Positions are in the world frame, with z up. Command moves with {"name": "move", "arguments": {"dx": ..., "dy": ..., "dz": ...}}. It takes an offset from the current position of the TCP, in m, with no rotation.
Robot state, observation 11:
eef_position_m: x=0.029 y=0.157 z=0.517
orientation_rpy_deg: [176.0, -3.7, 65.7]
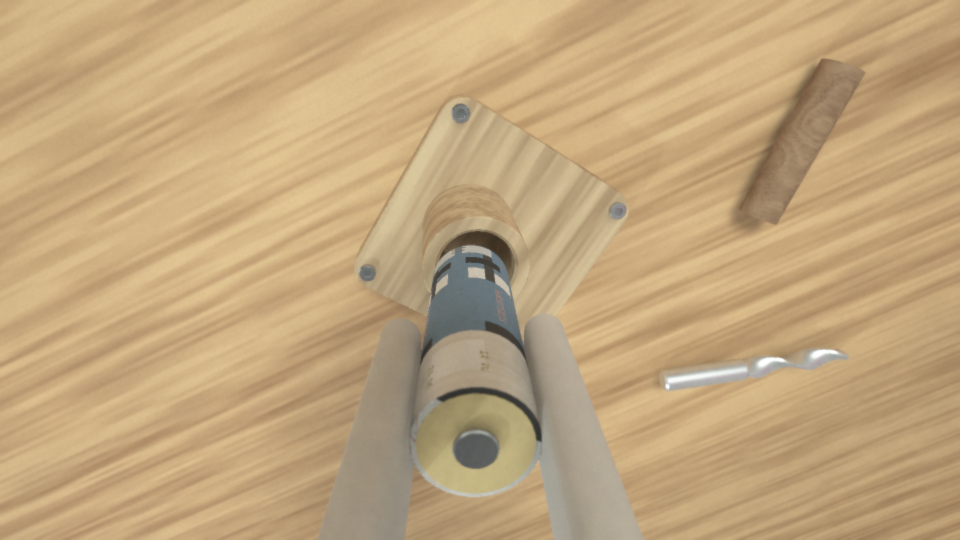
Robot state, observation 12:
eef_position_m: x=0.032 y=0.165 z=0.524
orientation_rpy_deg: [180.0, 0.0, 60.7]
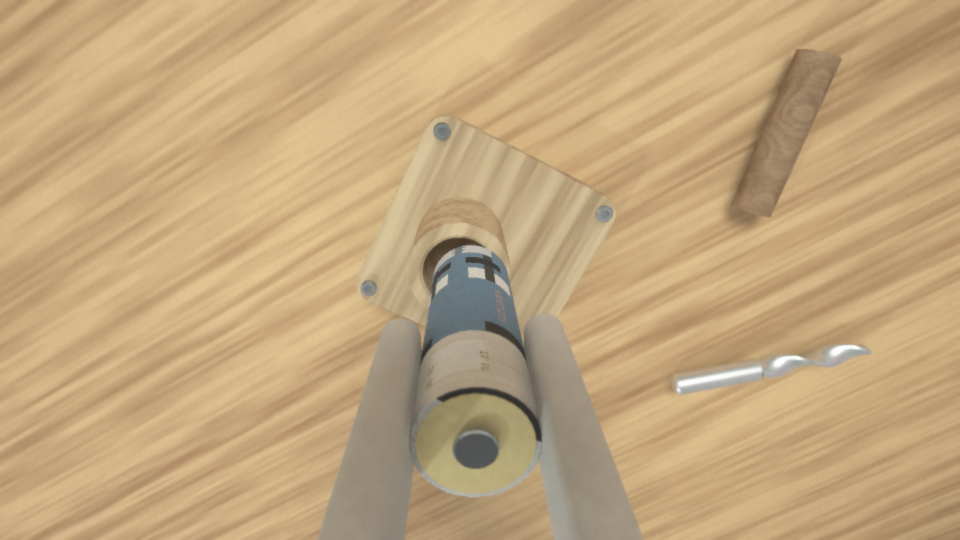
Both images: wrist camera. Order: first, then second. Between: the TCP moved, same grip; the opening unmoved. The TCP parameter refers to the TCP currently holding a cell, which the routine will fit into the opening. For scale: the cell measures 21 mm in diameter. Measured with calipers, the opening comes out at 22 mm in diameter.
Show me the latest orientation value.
[180.0, 0.0, 60.7]
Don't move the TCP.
{"name": "move", "arguments": {"dx": 0.000, "dy": 0.000, "dz": 0.000}}
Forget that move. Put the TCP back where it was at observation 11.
{"name": "move", "arguments": {"dx": -0.003, "dy": -0.008, "dz": -0.007}}
